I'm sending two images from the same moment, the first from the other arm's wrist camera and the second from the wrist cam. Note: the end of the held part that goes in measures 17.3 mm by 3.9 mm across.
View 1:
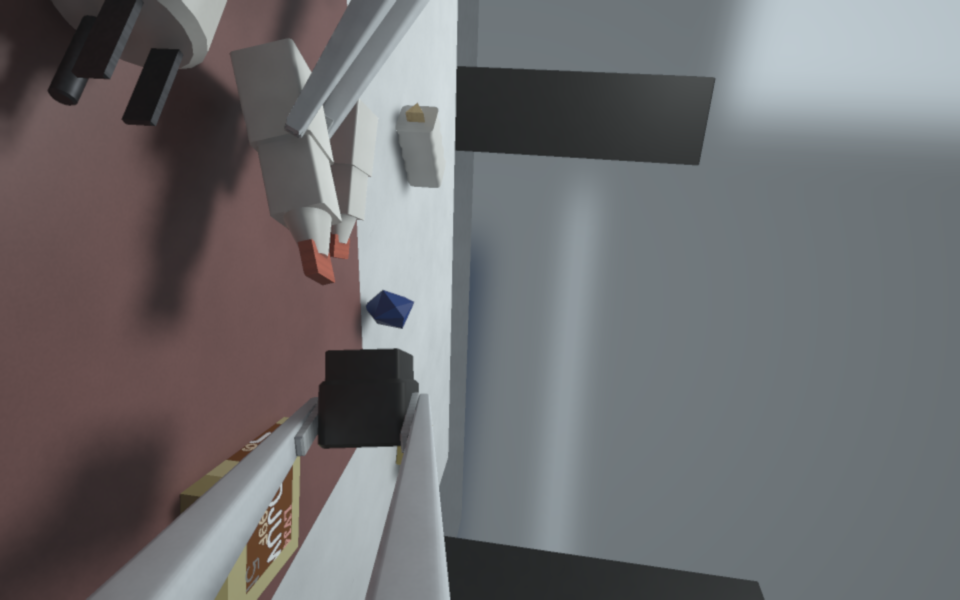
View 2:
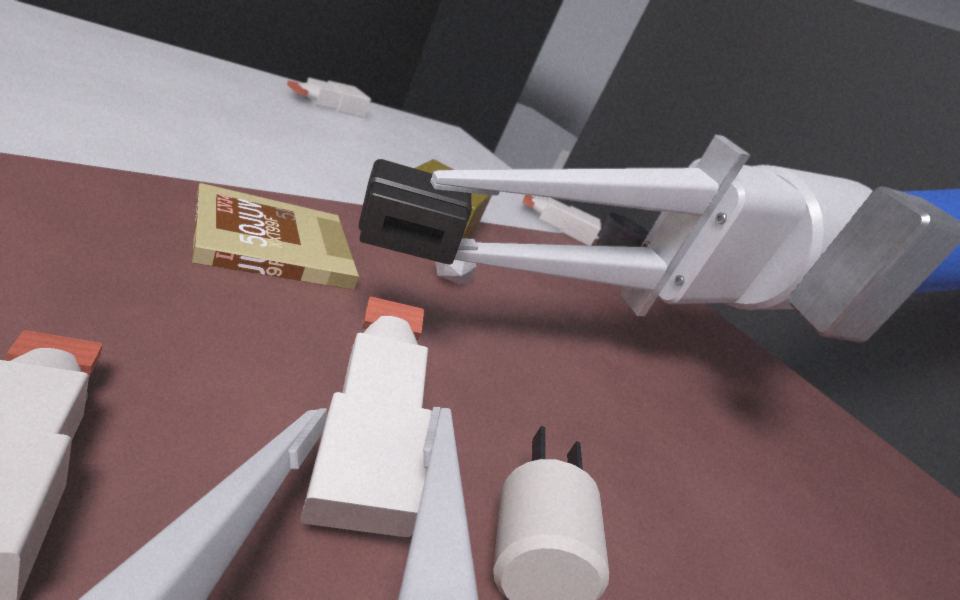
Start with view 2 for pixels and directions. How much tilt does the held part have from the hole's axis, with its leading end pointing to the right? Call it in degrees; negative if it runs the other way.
1
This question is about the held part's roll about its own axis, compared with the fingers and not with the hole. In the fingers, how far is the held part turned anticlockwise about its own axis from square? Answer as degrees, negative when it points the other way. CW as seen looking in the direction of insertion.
-20
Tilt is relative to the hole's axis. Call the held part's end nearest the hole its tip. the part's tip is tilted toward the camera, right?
yes
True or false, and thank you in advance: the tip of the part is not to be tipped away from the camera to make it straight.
False
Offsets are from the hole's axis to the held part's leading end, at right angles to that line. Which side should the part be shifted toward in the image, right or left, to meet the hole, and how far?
Right, 2 mm
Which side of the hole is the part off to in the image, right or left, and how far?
Left, 2 mm
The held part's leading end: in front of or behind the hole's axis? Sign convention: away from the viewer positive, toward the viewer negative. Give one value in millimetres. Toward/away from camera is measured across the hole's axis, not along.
15
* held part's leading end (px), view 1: (320, 279)
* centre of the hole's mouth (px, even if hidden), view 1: (373, 352)
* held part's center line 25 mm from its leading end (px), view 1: (303, 197)
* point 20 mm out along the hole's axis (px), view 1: (373, 282)
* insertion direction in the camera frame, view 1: [0.03, 0.99, -0.15]
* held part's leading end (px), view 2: (395, 306)
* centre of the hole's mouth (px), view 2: (412, 231)
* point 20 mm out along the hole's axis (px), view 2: (408, 265)
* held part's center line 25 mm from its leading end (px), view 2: (385, 374)
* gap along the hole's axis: 21 mm
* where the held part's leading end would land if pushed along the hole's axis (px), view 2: (401, 267)
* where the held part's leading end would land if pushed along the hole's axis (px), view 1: (319, 354)
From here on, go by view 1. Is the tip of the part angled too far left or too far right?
Too far right
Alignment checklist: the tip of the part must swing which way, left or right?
left
